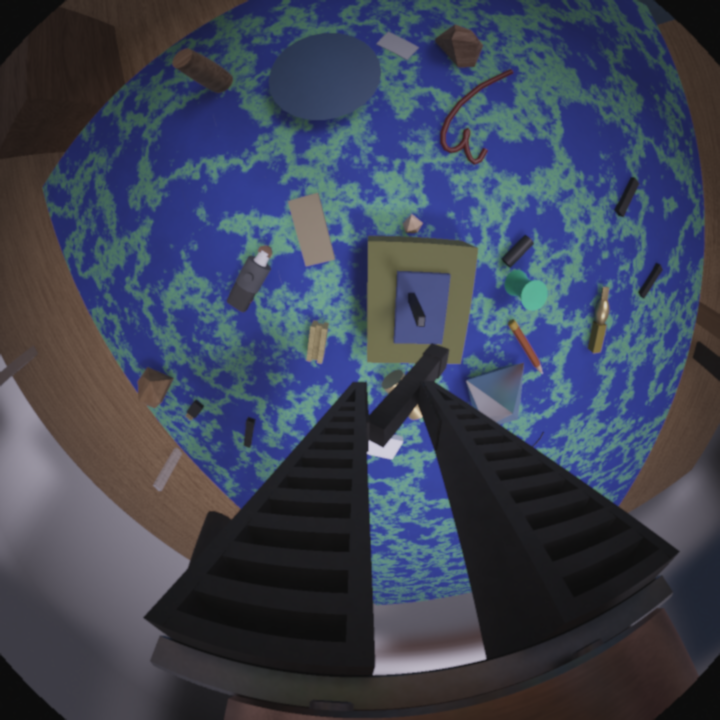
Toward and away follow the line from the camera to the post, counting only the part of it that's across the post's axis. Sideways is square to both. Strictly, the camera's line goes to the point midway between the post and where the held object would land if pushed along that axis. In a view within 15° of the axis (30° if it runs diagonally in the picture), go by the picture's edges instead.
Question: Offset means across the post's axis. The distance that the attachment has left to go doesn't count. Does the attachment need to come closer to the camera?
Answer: No.
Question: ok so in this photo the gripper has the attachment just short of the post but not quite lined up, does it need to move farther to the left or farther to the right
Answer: farther to the left
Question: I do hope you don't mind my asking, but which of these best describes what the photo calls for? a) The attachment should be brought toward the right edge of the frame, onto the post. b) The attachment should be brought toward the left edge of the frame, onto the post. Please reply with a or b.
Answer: b
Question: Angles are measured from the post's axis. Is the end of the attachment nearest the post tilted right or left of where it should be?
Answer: right
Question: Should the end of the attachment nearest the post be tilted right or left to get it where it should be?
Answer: left
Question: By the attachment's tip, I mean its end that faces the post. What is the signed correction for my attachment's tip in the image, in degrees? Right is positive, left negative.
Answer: -33°
